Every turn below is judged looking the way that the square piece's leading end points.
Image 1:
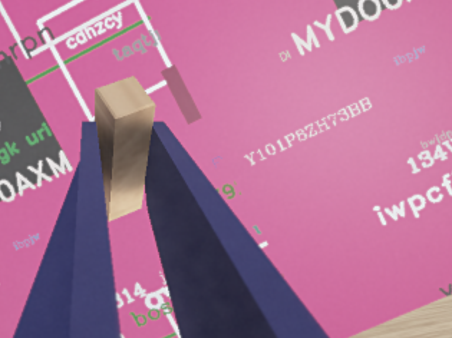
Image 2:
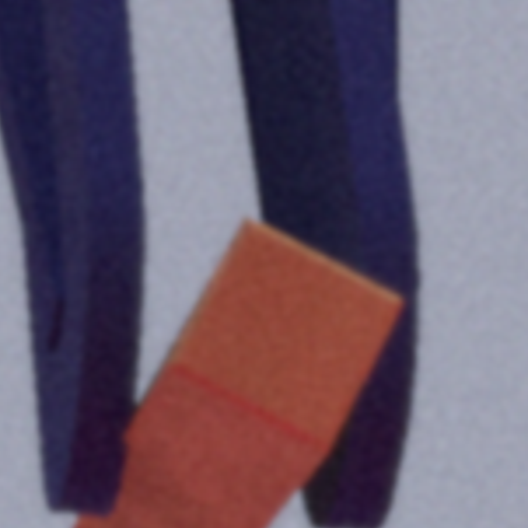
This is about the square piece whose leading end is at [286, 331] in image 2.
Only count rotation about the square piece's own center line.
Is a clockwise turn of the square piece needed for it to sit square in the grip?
yes
